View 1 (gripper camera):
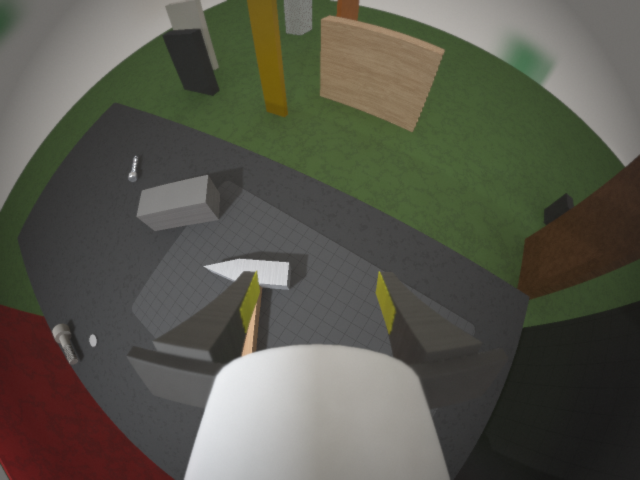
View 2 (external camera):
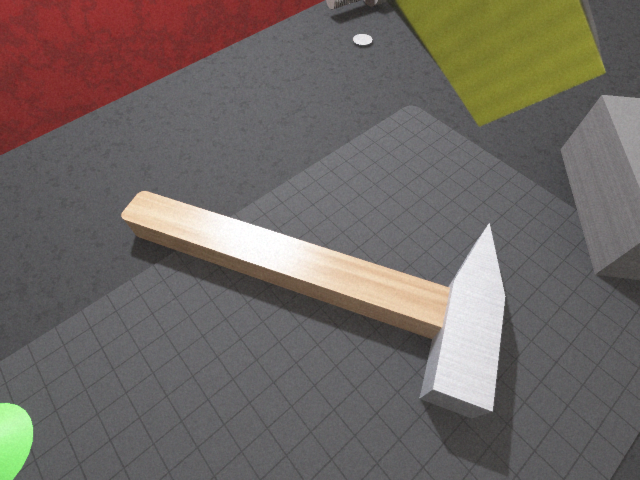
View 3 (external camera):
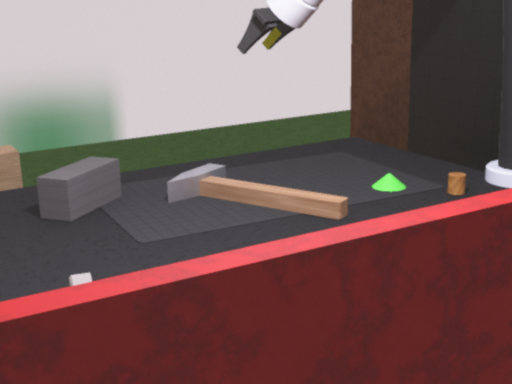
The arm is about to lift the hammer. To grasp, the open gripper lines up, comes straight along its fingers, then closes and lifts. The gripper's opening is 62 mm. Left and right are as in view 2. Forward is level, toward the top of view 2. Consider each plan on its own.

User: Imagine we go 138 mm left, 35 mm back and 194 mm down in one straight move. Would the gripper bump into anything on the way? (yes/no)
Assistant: yes

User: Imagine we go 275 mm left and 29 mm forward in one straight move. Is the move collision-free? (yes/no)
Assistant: yes

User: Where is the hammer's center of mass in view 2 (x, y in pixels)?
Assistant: (442, 317)
